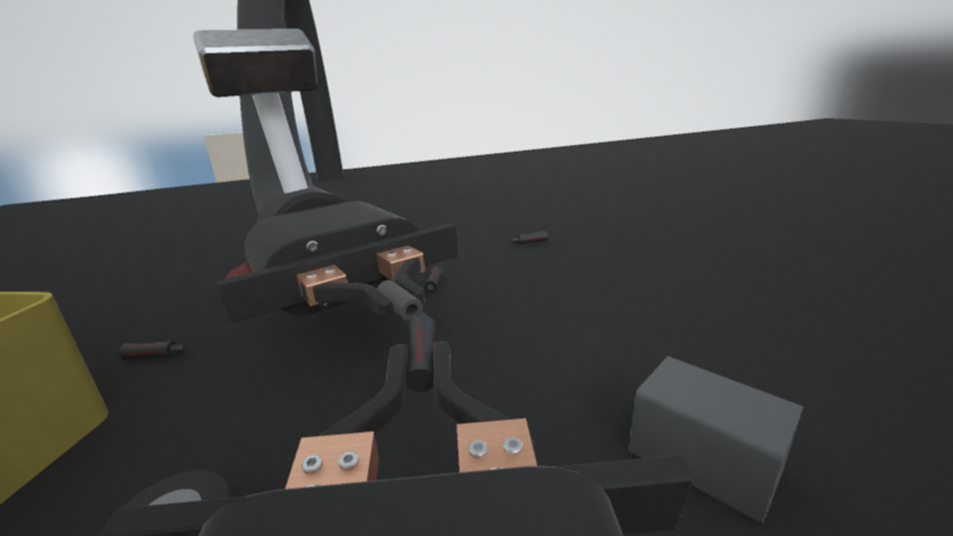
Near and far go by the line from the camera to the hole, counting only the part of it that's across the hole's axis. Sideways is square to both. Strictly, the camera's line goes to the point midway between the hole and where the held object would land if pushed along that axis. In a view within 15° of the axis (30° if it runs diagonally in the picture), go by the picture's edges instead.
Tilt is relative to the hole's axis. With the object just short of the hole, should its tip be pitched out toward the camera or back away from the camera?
Out toward the camera
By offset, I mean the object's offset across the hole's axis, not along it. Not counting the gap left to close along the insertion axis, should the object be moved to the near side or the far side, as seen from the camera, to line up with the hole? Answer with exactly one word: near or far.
near
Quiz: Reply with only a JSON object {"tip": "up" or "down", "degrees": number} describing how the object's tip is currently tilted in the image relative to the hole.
{"tip": "up", "degrees": 28}
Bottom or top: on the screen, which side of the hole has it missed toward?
top
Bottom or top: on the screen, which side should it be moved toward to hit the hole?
bottom
